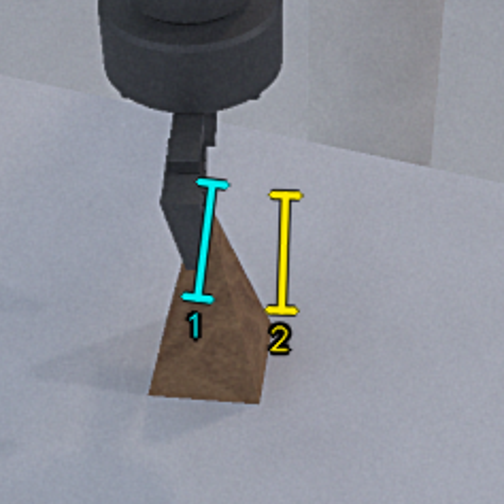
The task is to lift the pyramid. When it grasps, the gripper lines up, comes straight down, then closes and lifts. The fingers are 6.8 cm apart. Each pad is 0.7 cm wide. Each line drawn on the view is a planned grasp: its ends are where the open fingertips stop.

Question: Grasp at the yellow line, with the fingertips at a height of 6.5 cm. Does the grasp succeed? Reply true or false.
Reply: false
